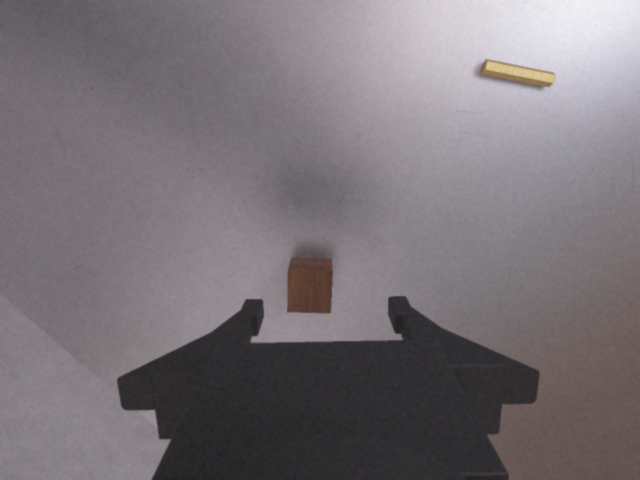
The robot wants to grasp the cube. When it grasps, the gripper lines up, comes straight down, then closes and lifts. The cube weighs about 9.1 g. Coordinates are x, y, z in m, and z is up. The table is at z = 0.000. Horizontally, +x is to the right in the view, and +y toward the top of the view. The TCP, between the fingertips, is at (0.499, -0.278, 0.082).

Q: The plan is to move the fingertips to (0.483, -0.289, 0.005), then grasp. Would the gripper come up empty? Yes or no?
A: No

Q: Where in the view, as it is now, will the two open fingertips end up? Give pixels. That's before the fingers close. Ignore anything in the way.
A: (254, 272) and (339, 270)

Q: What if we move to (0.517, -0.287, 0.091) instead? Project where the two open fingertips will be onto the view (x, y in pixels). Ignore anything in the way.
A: (306, 338) and (435, 336)

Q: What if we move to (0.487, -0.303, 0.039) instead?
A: (252, 318) and (349, 317)
